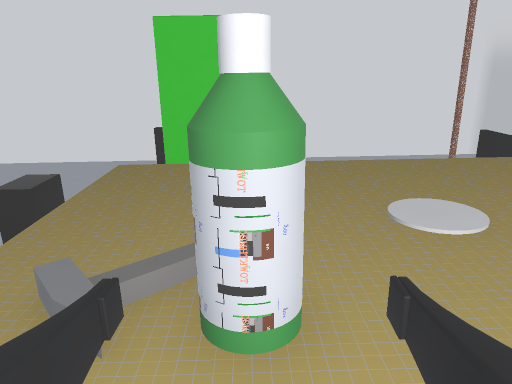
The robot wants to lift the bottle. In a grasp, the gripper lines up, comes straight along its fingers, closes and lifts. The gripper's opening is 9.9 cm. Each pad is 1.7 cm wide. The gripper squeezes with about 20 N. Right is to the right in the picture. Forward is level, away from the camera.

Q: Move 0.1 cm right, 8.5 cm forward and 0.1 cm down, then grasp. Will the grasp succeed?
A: Yes.

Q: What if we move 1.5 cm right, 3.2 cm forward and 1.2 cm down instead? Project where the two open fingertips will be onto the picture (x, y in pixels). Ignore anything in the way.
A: [179, 279] and [394, 278]

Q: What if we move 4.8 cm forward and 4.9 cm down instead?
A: [163, 326] and [349, 325]

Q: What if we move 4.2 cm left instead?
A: [11, 298] and [275, 297]

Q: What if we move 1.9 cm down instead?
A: [127, 340] and [383, 339]

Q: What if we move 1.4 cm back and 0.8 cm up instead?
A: [103, 299] and [404, 297]

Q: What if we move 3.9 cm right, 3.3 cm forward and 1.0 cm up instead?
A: [231, 234] and [454, 232]
